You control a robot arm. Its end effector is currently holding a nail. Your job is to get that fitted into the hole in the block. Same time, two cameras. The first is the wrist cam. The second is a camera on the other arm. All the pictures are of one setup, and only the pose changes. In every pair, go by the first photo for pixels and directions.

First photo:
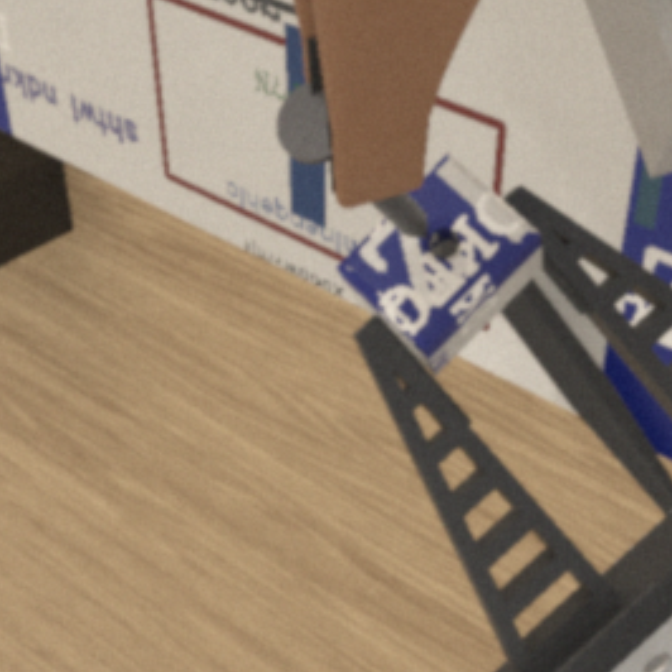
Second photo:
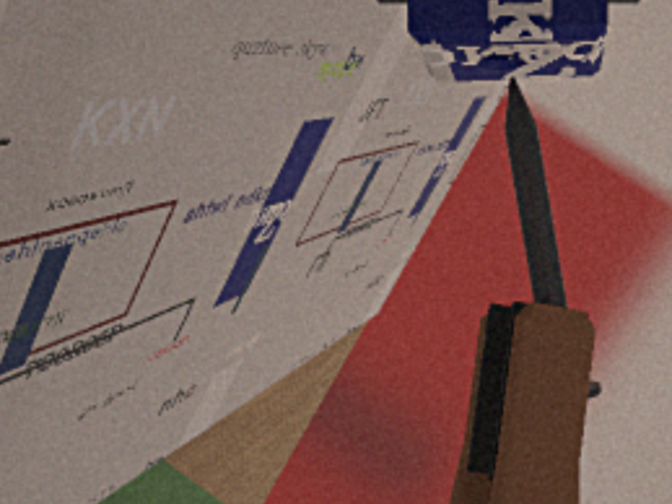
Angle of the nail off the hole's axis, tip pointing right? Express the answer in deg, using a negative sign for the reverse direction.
10

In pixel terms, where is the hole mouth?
(443, 240)

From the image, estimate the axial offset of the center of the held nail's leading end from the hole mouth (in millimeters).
1 mm

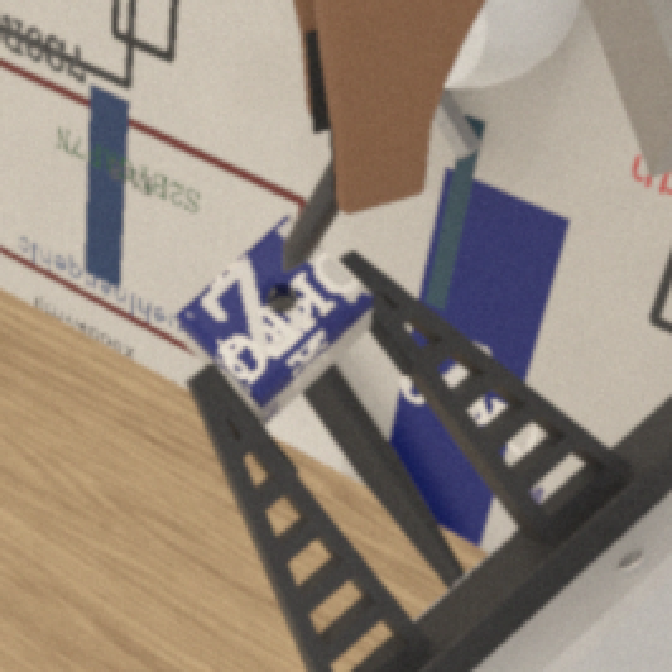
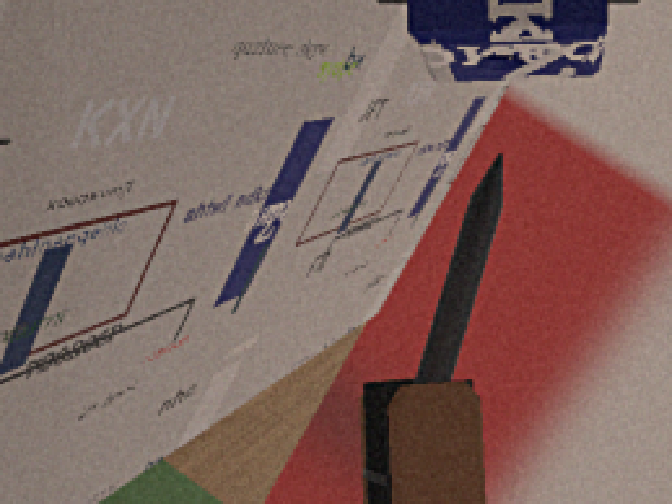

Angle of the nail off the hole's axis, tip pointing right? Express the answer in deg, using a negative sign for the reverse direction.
-18

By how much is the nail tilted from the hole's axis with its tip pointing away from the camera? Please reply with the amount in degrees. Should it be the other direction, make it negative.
-5

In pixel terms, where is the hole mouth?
(281, 295)

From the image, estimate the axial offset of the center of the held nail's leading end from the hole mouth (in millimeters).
12 mm

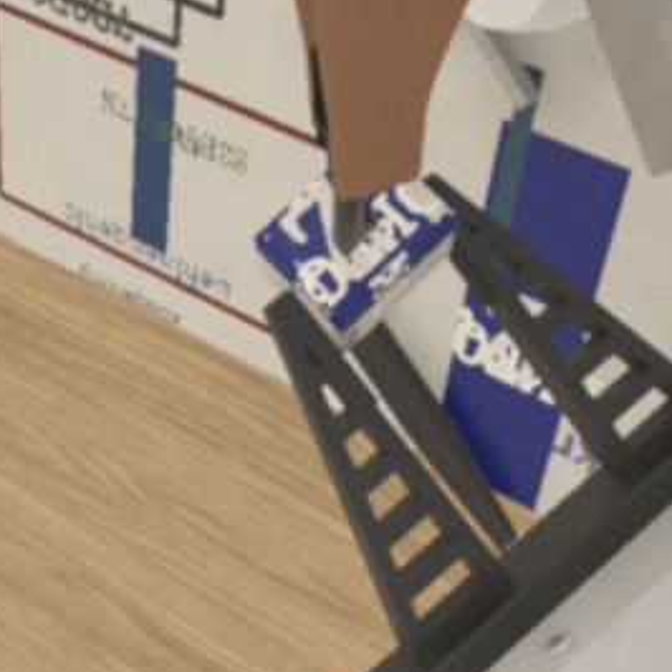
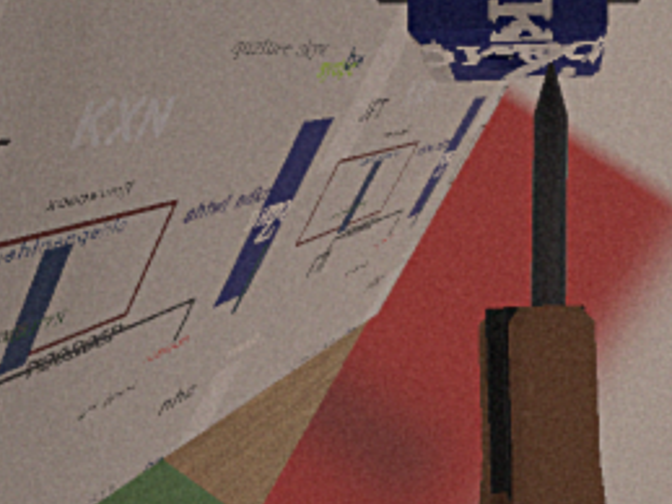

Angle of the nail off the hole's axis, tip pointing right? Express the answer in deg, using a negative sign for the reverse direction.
-2

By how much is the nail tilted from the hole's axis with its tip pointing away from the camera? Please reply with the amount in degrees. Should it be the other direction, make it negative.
-1

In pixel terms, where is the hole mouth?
(362, 216)

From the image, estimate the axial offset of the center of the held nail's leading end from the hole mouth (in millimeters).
1 mm

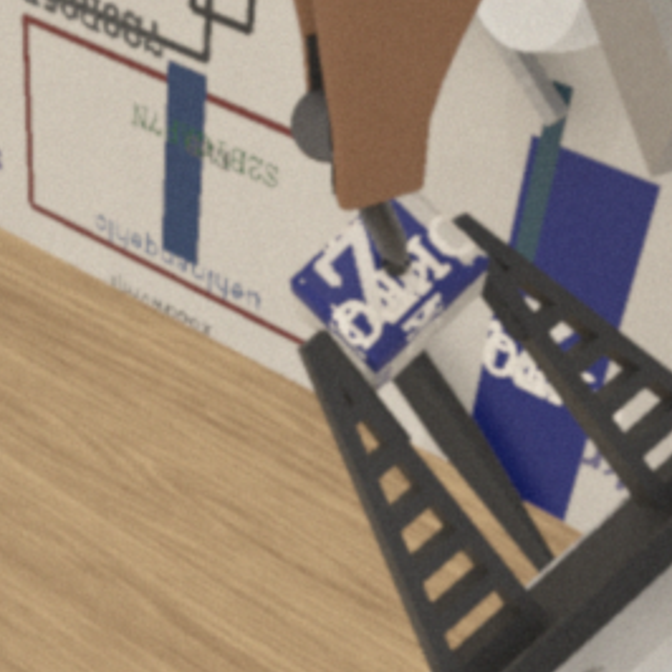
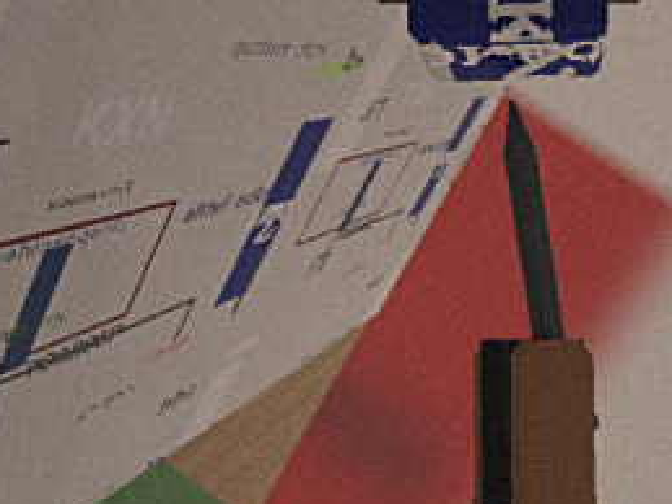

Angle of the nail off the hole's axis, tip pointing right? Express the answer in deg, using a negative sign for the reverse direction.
12

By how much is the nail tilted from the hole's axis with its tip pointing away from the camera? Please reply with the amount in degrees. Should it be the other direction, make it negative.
-1

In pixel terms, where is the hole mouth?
(396, 259)

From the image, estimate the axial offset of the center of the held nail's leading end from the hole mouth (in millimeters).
6 mm

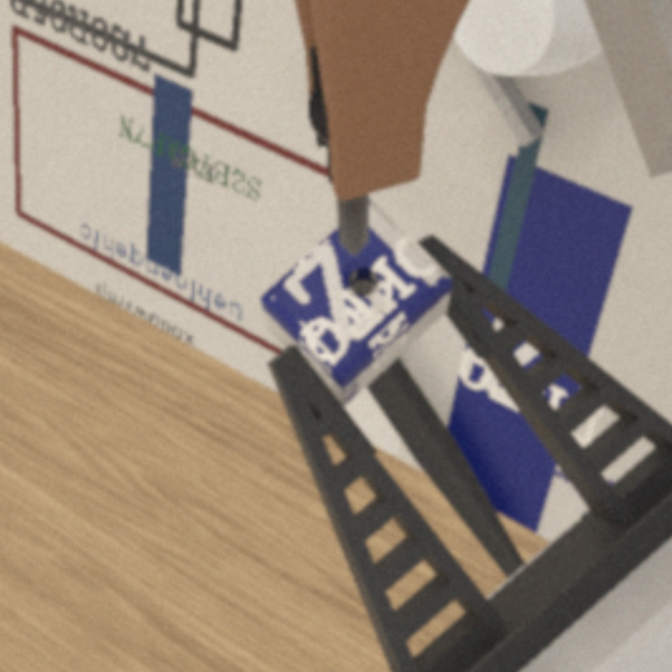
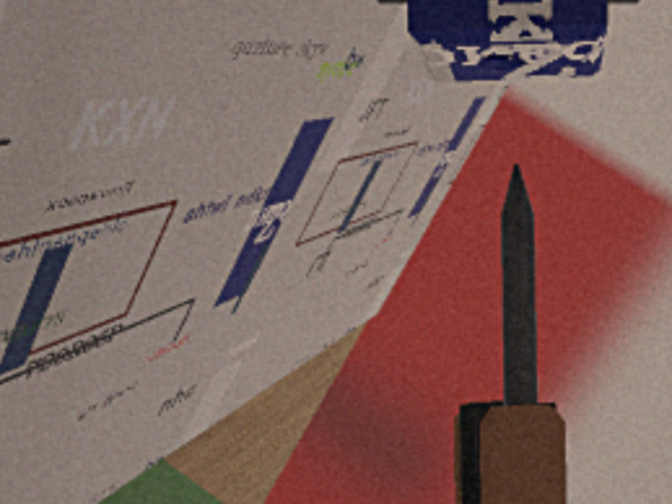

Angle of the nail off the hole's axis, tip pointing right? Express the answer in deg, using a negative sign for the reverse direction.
0

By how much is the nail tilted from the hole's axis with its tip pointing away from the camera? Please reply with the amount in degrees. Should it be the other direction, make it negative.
-1

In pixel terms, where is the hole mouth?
(363, 278)

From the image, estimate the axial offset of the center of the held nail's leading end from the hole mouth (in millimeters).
13 mm
